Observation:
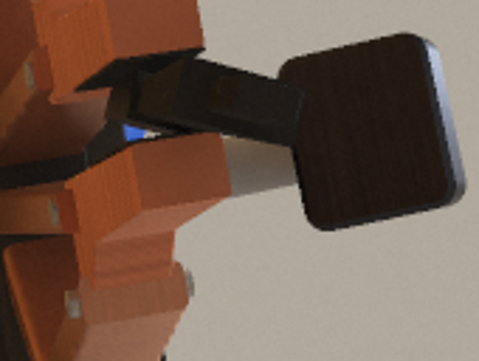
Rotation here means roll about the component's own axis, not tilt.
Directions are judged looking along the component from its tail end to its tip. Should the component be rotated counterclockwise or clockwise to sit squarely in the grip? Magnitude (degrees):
clockwise, 23°
